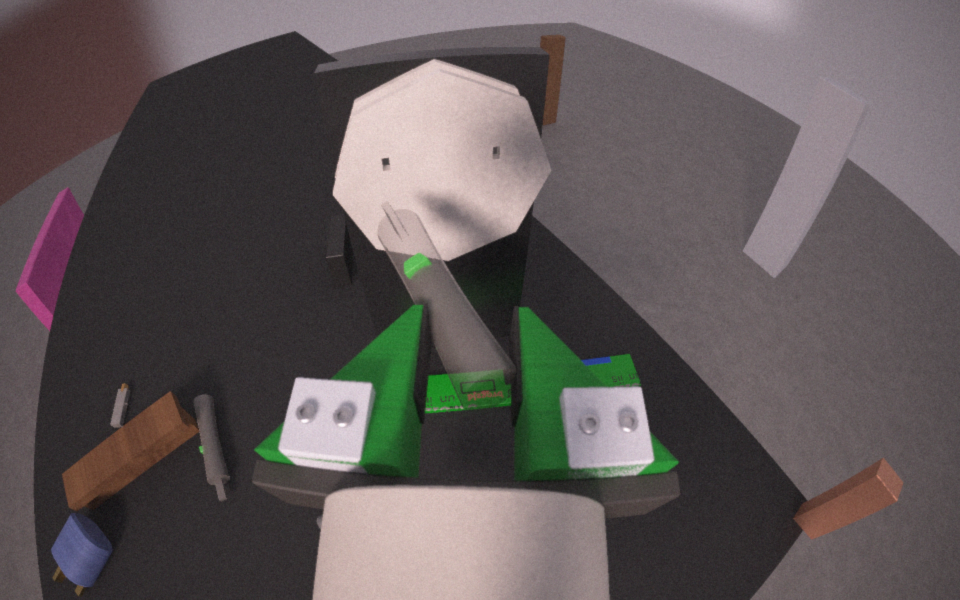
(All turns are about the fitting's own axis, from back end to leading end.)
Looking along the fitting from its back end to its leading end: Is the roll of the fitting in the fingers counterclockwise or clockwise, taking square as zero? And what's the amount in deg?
Counterclockwise, 24 degrees
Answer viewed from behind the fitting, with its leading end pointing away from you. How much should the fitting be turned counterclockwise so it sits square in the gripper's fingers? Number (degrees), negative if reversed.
-24
